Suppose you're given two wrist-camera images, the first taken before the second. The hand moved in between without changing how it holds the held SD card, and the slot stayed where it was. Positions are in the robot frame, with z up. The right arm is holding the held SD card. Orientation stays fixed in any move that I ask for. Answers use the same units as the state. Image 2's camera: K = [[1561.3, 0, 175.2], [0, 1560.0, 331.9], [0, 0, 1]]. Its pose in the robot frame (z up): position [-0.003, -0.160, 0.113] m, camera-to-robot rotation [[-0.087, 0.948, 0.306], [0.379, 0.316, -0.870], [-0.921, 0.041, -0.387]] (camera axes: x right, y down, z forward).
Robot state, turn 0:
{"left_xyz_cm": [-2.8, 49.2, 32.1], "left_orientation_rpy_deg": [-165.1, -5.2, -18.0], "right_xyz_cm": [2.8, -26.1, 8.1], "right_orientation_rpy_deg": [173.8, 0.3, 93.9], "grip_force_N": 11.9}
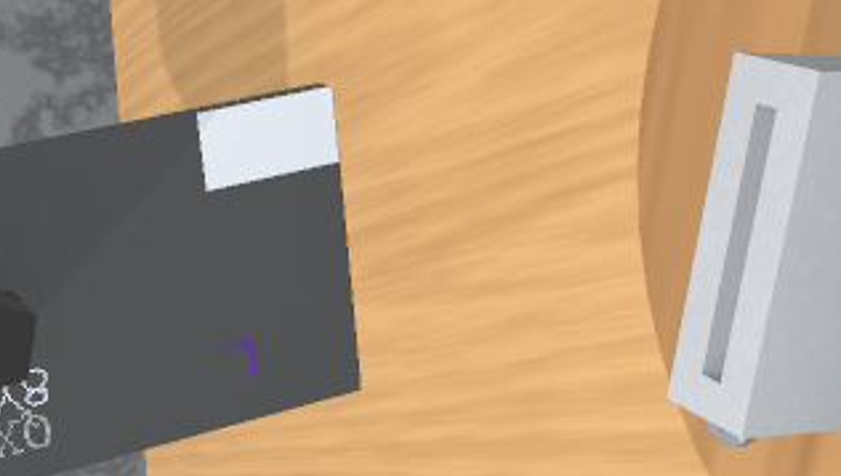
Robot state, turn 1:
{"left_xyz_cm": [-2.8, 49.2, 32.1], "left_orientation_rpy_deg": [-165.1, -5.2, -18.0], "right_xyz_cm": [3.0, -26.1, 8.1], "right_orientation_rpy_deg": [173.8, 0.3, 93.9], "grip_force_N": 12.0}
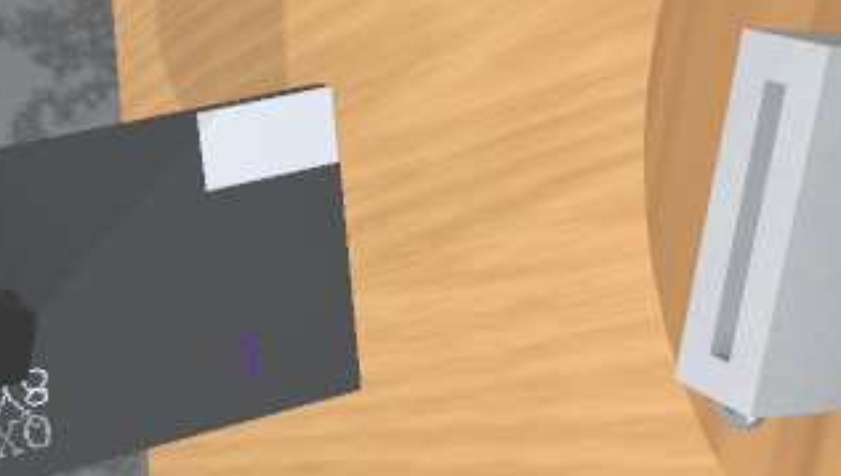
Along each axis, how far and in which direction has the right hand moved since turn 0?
[0.2, 0.0, 0.0]
